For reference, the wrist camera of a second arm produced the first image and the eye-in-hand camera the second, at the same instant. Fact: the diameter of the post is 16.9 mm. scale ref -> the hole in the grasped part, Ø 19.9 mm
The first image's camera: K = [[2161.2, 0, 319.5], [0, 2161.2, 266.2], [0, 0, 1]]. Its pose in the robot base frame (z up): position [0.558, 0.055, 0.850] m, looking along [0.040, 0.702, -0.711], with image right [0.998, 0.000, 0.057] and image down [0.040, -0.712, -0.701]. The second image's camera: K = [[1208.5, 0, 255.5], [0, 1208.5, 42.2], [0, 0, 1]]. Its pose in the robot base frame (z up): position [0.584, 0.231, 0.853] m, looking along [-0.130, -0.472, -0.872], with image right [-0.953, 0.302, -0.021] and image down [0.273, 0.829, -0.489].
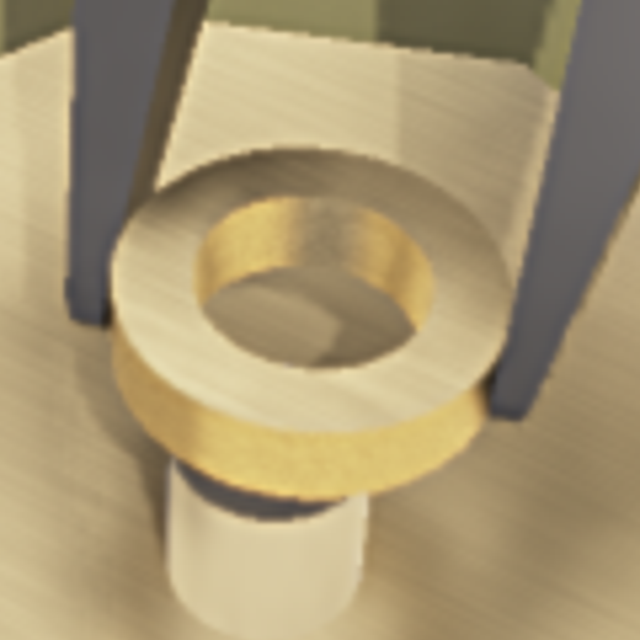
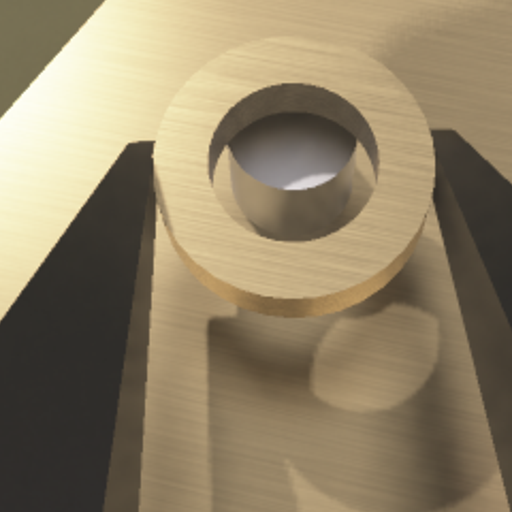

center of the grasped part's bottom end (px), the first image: (305, 348)
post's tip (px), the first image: (272, 441)
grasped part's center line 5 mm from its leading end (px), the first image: (310, 307)
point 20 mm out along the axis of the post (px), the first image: (283, 270)
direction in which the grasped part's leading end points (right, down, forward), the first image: [-0.08, 0.71, 0.70]
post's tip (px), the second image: (292, 128)
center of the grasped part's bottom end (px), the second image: (293, 185)
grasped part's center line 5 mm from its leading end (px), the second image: (293, 170)
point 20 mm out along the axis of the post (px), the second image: (293, 52)
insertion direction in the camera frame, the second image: [0.02, 0.49, 0.87]
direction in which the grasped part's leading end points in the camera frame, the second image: [0.04, 0.47, 0.88]
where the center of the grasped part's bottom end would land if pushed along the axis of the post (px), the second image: (293, 192)
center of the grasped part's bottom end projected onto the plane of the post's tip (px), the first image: (304, 366)
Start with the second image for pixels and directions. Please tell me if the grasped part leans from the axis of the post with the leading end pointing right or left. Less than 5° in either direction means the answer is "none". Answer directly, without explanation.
none
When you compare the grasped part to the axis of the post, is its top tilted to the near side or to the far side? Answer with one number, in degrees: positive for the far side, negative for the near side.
-1
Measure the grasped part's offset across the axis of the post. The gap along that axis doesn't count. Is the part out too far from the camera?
No
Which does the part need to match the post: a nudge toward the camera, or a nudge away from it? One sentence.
It needs a nudge away from the camera.
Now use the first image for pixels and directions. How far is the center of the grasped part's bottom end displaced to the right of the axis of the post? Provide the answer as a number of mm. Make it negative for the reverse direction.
2
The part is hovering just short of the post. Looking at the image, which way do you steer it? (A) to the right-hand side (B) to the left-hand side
B
